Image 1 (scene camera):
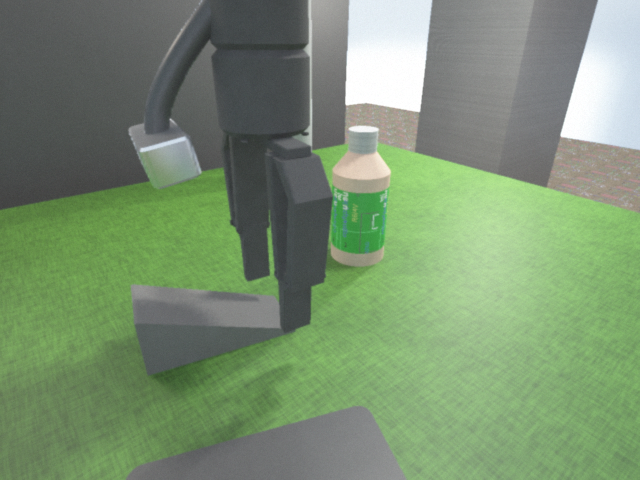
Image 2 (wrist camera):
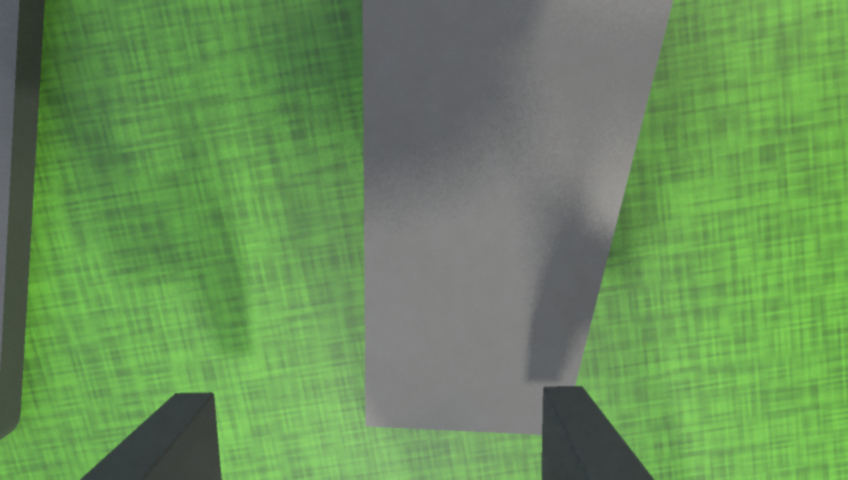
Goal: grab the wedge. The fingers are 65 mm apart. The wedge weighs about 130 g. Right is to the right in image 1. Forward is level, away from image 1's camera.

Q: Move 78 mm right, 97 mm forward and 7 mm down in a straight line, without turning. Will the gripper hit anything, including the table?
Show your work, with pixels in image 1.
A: Path of the gripper's tip: (274, 298) to (362, 247)
Height above the table: 33 mm to 27 mm
After 97 mm, a finger hits the bottle at (335, 195).
Answer: Yes
